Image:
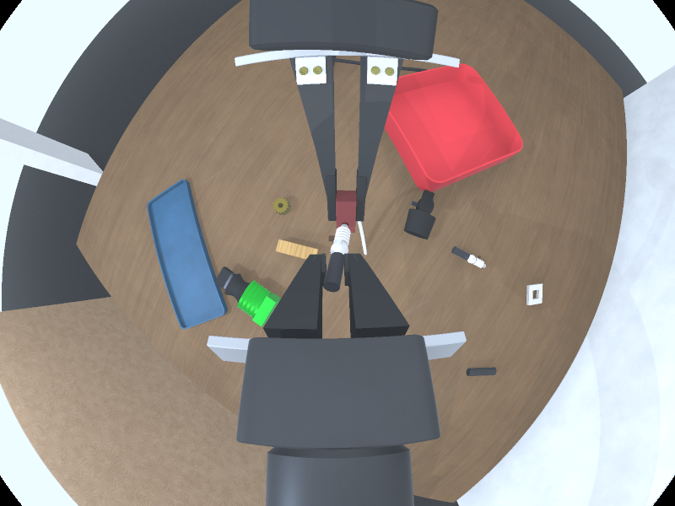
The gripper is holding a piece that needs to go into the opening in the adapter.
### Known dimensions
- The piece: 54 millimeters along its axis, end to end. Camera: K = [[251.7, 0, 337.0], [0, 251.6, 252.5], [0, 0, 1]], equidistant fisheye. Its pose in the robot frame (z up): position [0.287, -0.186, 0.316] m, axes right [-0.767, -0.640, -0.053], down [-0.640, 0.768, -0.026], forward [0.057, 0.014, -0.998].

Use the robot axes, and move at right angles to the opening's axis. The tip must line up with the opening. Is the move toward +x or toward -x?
-x

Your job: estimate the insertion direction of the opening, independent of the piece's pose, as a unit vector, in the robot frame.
[0.46, -0.57, -0.67]

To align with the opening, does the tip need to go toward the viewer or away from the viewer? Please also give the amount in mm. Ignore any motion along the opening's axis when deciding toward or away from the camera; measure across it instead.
8 mm away

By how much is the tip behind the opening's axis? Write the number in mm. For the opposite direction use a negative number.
-8

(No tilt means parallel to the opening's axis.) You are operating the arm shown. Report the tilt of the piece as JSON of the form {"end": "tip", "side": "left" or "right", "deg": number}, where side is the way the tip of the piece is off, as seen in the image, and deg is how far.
{"end": "tip", "side": "right", "deg": 6.5}

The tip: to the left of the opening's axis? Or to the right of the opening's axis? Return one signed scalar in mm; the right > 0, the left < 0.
0

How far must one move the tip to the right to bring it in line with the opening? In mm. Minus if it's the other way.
0

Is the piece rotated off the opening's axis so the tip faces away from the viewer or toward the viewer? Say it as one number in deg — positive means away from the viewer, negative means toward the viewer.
-0.2

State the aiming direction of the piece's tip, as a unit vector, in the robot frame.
[0.37, -0.64, -0.67]
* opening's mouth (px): (345, 225)
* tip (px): (344, 226)
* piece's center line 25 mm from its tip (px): (339, 251)
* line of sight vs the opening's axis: 39.9°
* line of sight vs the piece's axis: 40.8°
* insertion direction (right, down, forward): [0.05, -0.72, 0.69]
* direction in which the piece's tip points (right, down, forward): [0.16, -0.71, 0.68]
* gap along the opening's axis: 11 mm
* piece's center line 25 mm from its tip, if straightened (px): (343, 251)
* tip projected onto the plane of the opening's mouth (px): (345, 217)
